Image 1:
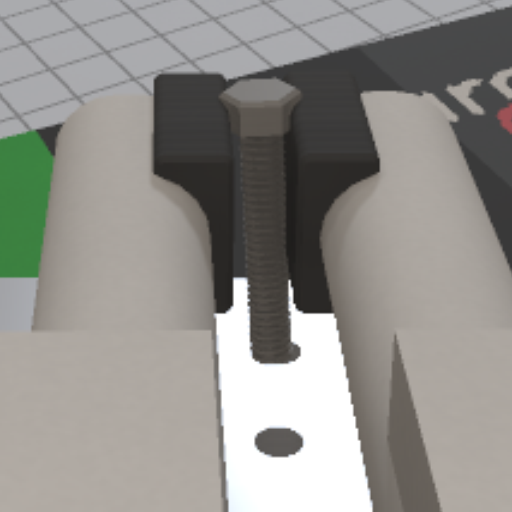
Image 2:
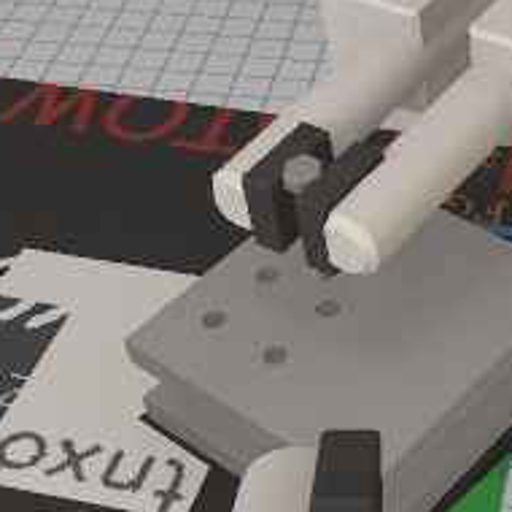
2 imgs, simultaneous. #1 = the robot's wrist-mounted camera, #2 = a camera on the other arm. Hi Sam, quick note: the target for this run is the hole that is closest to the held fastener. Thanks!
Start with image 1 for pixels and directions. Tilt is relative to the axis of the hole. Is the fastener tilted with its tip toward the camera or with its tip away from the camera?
It's tilted 4° with its tip toward the camera.

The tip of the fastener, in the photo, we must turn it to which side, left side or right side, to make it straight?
left

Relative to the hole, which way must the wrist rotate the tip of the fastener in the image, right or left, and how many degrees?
Left, 2 degrees

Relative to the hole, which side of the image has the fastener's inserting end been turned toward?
Right

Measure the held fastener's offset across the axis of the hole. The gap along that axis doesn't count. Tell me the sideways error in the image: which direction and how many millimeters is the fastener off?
Left, 1 mm

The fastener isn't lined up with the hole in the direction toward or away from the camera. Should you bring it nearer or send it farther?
Nearer

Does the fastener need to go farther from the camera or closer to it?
Closer to the camera, by 1 mm.
